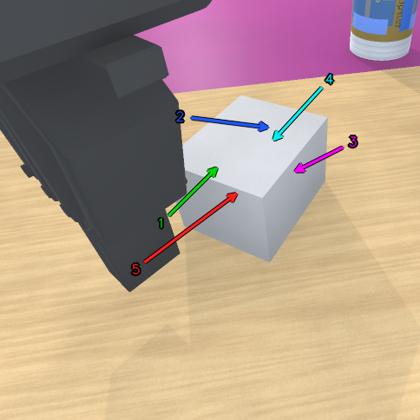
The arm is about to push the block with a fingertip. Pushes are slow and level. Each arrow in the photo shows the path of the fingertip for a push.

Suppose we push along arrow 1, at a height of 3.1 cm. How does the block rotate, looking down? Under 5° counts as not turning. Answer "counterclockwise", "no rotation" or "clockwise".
clockwise
